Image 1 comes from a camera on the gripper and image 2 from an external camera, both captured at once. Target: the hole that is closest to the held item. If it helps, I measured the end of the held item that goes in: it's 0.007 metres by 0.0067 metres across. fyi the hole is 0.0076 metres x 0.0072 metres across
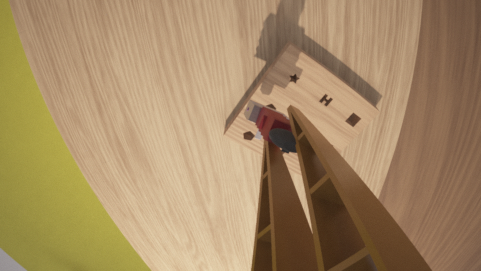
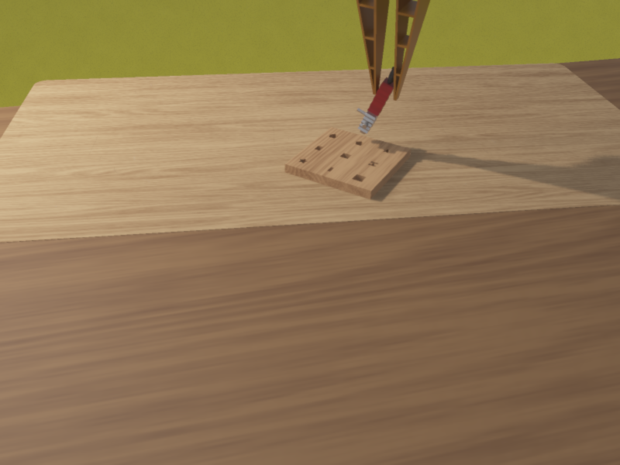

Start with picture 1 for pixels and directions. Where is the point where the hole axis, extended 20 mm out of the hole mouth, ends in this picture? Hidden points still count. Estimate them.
[271, 127]
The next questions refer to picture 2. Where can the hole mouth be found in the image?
[359, 143]
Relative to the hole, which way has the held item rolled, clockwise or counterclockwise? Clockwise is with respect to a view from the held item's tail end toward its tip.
Counterclockwise
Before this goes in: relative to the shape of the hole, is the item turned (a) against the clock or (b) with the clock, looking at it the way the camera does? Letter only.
a
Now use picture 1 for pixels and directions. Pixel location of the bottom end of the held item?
[262, 111]
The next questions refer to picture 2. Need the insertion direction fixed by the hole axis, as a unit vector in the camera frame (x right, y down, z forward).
[-0.01, 0.81, 0.59]
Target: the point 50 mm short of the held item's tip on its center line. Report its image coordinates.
[390, 81]
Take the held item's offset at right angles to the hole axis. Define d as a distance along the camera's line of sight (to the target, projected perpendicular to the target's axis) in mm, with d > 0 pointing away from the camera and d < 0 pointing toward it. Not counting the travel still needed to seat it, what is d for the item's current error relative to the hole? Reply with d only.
5.3
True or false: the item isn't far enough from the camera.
False
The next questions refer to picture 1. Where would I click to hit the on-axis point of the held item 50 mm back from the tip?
[282, 135]
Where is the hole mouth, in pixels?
[270, 109]
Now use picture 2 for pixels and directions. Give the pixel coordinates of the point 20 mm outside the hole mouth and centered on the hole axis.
[361, 121]
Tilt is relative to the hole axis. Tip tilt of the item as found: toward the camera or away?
As found, the tip is tilted 6° away from the camera.
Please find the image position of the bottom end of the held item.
[363, 131]
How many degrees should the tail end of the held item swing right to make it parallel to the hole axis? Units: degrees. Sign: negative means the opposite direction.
-21
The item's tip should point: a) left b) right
b
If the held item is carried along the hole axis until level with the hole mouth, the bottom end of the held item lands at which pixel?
[362, 140]
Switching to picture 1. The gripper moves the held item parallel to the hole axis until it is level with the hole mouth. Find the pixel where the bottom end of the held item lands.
[262, 104]
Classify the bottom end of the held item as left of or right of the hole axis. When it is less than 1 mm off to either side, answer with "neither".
Left
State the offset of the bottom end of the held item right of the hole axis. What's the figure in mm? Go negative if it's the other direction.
-4.7
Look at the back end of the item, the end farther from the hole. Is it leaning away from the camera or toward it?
Toward it
